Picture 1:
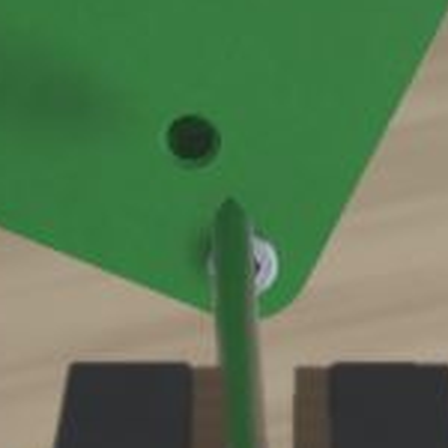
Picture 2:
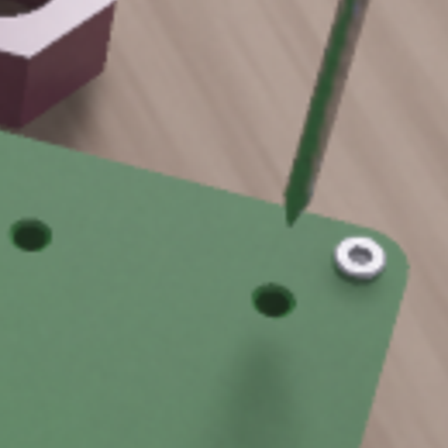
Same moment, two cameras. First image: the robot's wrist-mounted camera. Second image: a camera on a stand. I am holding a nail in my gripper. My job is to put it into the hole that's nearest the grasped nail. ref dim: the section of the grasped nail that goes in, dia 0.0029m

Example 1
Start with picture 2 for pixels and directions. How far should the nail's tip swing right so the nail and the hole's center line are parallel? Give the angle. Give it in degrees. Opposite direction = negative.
1.2
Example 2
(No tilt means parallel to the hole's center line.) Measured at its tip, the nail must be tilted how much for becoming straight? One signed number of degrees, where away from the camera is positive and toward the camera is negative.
+3.0°
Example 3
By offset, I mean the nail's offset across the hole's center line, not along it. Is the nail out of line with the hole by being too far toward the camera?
No
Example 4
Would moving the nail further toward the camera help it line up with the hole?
Yes
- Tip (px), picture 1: (229,198)
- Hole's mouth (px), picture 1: (189,140)
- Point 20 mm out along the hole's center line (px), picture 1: (181,252)
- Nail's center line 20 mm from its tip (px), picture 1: (237,332)
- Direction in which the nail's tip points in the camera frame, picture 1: [-0.02, -0.57, 0.82]
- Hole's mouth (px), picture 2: (273,300)
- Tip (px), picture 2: (289,225)
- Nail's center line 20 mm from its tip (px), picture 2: (327,93)
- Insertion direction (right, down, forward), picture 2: [0.02, 0.58, 0.81]
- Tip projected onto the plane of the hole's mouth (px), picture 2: (276,276)
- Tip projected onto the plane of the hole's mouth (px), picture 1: (231,152)
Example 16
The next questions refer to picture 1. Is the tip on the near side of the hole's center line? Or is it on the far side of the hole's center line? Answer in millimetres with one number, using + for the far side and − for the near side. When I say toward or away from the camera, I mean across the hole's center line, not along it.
0.8
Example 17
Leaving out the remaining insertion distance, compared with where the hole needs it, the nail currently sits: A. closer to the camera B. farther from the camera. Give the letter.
B
